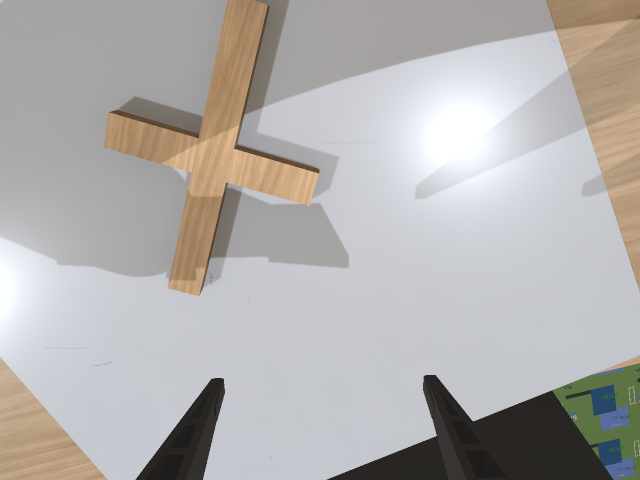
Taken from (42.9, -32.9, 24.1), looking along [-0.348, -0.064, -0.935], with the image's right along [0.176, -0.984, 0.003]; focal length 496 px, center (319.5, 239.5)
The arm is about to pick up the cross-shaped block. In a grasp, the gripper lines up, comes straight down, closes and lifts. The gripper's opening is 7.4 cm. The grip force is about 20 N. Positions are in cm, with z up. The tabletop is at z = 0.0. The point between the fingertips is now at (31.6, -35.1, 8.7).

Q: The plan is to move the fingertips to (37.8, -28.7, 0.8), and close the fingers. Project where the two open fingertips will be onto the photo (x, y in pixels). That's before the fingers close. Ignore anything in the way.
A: (133, 152) and (290, 149)

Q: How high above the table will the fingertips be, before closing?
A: 0.8 cm

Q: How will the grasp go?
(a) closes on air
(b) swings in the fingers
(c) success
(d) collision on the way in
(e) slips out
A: d

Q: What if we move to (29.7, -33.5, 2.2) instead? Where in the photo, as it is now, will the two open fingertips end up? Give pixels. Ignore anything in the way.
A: (211, 331) and (357, 329)

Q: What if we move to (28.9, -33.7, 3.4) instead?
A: (210, 357) and (361, 355)

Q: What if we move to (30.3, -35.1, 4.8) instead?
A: (236, 353) and (399, 351)

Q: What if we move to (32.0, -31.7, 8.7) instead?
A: (134, 362) and (336, 359)

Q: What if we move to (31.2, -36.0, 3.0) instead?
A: (263, 320) and (416, 318)

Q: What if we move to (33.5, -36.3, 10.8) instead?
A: (256, 383) and (486, 379)

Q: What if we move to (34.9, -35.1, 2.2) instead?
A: (256, 242) and (413, 239)

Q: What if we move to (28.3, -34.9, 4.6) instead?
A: (228, 386) and (384, 384)
